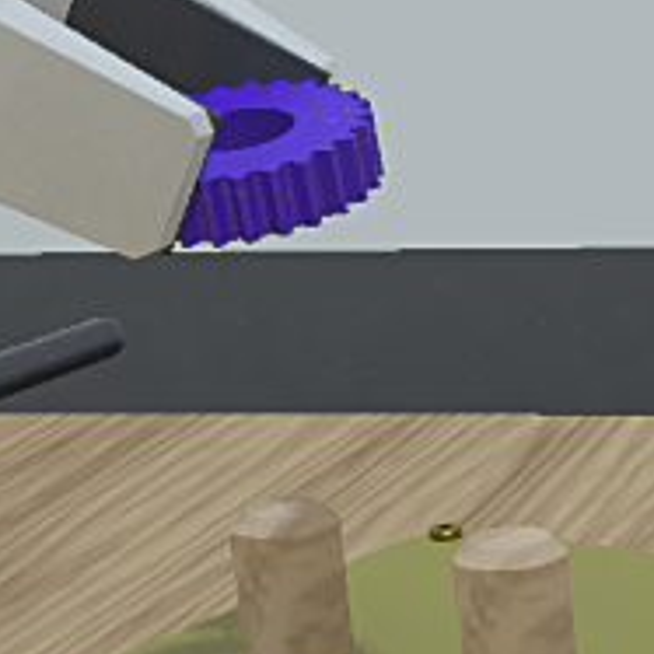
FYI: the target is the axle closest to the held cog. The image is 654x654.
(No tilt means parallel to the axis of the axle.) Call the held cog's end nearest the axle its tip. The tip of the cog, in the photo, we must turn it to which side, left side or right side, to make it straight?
left

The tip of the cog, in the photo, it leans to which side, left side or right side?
right

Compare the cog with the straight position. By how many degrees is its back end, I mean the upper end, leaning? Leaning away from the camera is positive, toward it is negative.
-11°

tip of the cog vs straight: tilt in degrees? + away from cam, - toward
+11°

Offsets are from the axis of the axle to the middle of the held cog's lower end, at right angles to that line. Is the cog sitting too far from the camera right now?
No
